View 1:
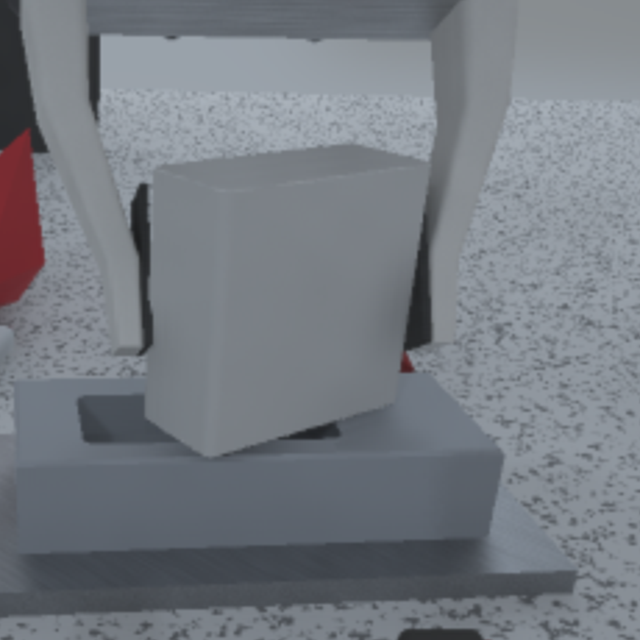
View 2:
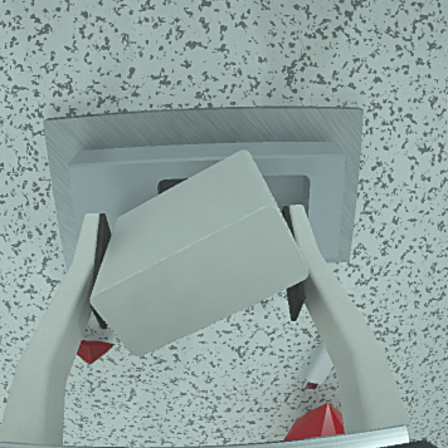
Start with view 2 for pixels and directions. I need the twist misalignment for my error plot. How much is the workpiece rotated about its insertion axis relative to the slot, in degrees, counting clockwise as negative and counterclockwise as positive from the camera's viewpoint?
27°

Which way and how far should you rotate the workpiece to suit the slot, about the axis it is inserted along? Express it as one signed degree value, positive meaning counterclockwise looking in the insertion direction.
-27°

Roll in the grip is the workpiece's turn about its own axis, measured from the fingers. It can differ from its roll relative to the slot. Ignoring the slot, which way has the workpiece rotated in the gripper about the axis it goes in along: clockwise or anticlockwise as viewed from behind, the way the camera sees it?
anticlockwise

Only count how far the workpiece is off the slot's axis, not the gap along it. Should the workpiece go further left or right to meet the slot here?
right

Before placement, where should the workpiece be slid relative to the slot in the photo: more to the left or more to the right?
It should be slid more to the right.
